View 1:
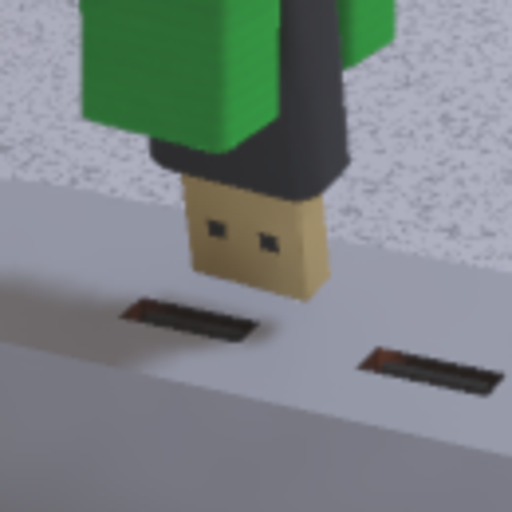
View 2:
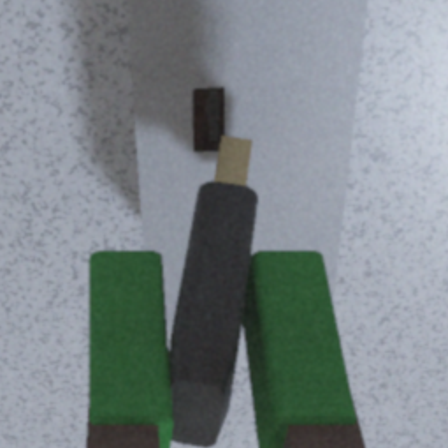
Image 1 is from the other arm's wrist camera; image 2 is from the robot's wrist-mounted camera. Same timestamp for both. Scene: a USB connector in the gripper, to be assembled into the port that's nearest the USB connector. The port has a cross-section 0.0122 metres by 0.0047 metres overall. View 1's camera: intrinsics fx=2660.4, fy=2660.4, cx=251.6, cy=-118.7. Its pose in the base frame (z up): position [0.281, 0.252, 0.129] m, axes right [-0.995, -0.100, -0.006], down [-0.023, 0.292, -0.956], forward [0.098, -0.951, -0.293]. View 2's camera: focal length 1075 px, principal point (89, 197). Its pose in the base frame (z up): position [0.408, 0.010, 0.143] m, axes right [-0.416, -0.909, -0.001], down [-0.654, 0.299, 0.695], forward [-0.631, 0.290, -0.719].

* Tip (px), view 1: (261, 274)
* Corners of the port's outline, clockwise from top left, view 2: (191, 88), (225, 86), (224, 150), (193, 152)
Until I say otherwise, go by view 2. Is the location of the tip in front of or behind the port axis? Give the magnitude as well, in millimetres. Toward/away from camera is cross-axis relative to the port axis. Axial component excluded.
Behind, 5.9 mm
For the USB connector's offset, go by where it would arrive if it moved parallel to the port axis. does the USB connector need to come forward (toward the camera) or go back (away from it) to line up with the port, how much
forward, 5.9 mm
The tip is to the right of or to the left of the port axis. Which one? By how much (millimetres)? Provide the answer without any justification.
Right, 2.7 mm
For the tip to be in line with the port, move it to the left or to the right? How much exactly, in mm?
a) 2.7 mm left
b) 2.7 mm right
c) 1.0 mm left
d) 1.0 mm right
a
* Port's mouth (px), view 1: (189, 320)
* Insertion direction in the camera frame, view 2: [0.00, -0.69, 0.72]
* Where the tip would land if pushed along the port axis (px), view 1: (261, 317)
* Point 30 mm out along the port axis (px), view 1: (184, 4)
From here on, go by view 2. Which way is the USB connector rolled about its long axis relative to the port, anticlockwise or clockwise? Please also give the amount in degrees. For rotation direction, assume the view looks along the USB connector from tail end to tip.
Clockwise, 5 degrees
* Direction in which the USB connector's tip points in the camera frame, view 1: [0.09, 0.88, 0.46]
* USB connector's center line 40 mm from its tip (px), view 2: (198, 390)
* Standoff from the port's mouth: 4.2 mm
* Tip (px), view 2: (233, 166)
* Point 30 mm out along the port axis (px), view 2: (227, 273)
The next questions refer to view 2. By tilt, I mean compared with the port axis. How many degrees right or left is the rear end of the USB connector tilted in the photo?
11° left.
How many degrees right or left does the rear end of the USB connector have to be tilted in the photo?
11° right.
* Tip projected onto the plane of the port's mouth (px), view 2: (230, 147)
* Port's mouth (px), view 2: (208, 120)
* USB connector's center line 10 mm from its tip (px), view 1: (251, 181)
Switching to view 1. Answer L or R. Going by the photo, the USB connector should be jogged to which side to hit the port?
L
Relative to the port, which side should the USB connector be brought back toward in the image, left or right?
Left
